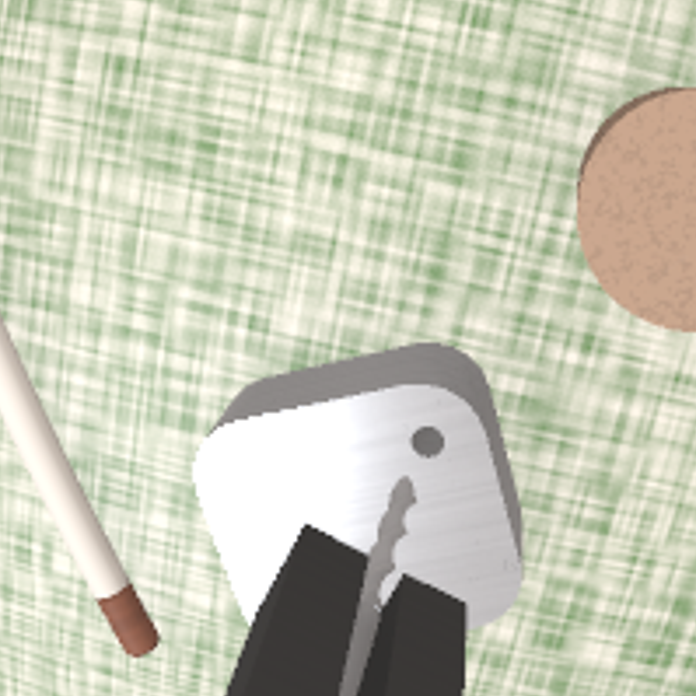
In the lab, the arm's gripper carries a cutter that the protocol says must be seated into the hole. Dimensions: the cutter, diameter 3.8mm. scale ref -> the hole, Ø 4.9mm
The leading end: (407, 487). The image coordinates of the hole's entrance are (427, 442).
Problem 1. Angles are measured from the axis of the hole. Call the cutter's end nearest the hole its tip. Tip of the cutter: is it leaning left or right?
Right.

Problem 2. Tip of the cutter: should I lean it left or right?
Left.

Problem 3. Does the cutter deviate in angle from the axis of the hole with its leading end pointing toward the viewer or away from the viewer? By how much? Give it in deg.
away, 1 degree

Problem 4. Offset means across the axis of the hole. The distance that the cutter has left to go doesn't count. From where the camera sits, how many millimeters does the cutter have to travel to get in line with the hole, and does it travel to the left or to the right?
1.4 mm, to the right

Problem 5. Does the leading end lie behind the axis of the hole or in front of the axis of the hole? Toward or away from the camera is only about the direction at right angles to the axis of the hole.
behind

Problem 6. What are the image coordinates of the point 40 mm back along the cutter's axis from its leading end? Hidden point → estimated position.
(354, 640)

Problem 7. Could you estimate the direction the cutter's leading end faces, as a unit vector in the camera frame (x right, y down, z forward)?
[0.07, -0.28, 0.96]

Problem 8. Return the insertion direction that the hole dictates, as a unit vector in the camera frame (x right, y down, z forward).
[0.02, -0.31, 0.95]

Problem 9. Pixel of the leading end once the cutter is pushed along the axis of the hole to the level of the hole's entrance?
(412, 466)

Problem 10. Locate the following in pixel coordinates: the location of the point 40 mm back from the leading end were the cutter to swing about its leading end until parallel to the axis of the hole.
(370, 647)
